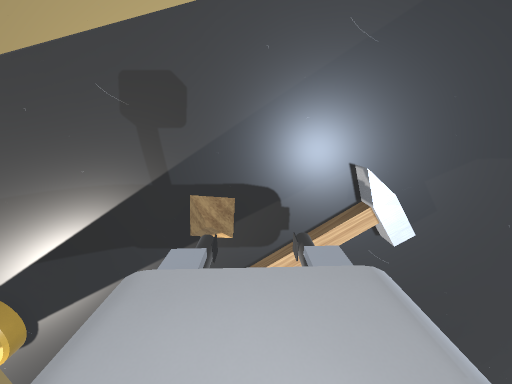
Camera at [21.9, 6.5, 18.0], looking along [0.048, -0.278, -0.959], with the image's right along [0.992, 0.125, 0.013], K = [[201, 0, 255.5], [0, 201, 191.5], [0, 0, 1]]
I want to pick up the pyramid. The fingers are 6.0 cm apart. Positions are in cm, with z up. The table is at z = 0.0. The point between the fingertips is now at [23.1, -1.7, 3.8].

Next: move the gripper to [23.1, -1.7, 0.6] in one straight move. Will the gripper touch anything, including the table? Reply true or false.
true

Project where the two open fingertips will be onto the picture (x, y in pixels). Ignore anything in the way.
[223, 225] and [286, 223]

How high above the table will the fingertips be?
0.6 cm
